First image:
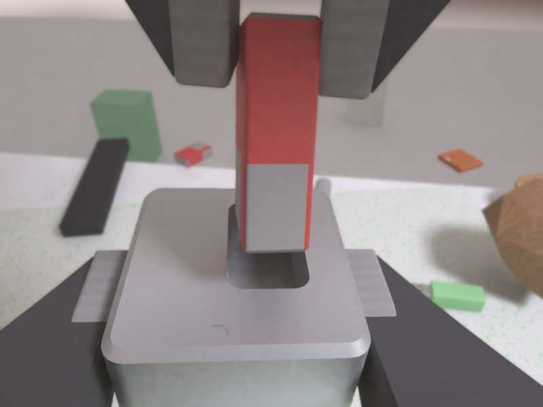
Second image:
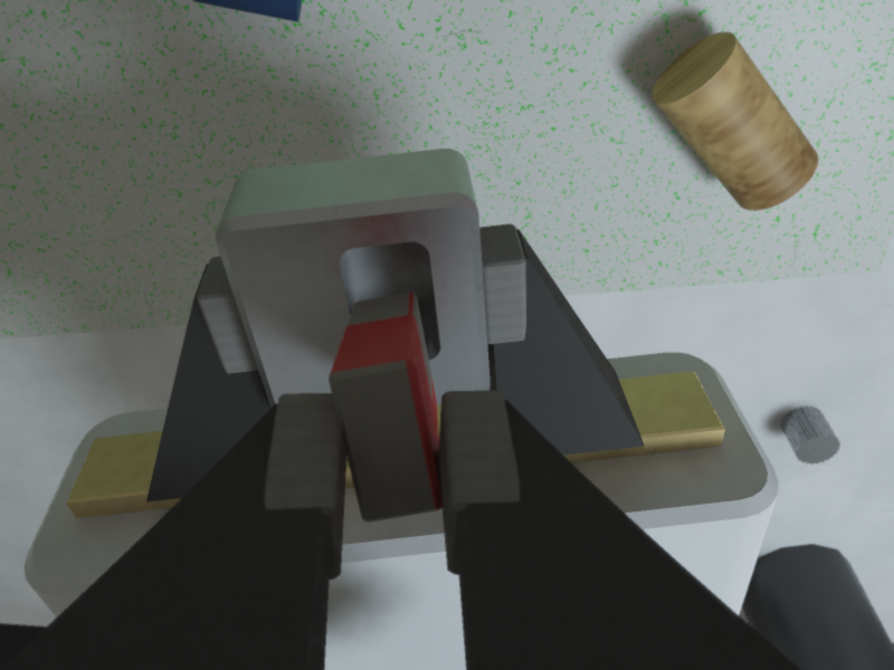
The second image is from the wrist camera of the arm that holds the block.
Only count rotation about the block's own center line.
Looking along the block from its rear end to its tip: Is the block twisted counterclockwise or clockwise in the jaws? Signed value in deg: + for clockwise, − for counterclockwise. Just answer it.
-11
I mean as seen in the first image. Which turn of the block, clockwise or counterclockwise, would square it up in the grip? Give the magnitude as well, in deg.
11° clockwise
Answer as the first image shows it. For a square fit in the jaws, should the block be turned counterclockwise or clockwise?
Clockwise
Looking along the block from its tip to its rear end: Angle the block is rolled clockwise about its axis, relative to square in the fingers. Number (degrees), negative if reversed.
11
